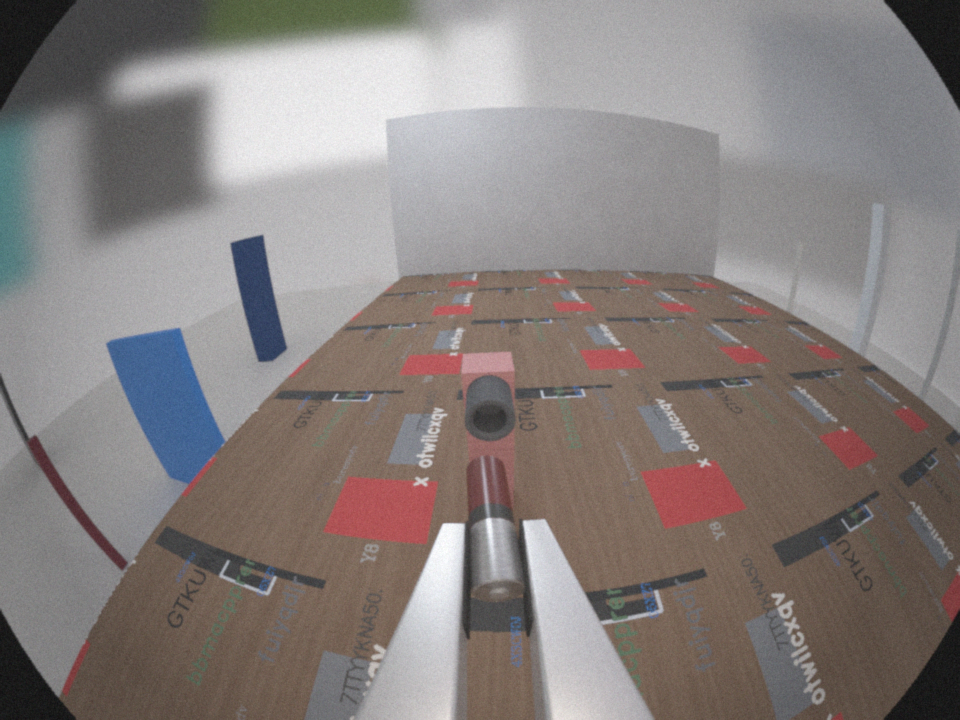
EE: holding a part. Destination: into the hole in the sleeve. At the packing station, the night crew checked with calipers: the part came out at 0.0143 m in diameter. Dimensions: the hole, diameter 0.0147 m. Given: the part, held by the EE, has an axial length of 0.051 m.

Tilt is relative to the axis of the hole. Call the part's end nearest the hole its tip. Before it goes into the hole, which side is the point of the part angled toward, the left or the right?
It's angled toward the left.

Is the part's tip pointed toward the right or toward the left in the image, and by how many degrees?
Toward the left, 3.3°

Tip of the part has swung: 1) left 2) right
1

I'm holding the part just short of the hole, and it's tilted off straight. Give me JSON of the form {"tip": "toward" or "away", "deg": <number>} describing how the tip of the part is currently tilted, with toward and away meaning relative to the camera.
{"tip": "away", "deg": 1.9}

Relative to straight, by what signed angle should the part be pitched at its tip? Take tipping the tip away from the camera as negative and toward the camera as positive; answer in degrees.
+1.9°

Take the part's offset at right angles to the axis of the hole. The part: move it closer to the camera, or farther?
Closer

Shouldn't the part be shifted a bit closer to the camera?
Yes

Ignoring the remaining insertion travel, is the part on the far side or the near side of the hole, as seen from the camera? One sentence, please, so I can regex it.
It is on the far side.

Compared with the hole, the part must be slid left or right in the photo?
Right

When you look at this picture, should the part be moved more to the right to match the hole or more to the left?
right

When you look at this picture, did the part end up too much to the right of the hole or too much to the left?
left
